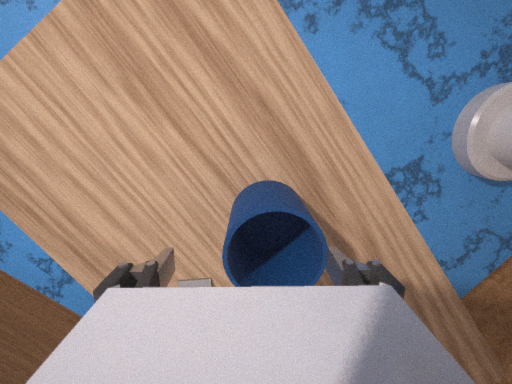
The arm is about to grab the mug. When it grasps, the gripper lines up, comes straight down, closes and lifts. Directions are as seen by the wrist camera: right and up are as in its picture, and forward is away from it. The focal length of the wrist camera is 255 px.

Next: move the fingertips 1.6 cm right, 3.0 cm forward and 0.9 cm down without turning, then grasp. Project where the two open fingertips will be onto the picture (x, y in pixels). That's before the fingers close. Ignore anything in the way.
[207, 260] and [336, 259]

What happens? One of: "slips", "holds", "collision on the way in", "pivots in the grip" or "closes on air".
holds

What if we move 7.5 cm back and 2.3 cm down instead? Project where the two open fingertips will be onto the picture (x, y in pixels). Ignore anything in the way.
[108, 378] and [382, 373]

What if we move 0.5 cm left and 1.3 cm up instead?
[167, 239] and [319, 238]

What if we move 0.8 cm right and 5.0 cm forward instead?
[202, 243] and [319, 242]

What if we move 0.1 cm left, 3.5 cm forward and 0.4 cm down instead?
[187, 252] and [313, 252]

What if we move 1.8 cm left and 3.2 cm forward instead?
[164, 248] and [292, 247]

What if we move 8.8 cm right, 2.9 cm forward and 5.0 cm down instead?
[301, 314] and [429, 313]

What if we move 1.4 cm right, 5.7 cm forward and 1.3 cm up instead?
[211, 227] and [324, 226]
